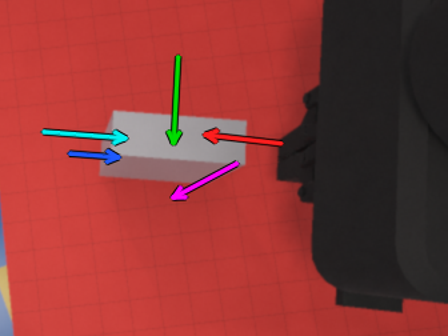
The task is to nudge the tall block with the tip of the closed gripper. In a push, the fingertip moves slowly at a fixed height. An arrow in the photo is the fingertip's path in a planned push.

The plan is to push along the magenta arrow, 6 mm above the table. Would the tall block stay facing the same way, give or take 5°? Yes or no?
No
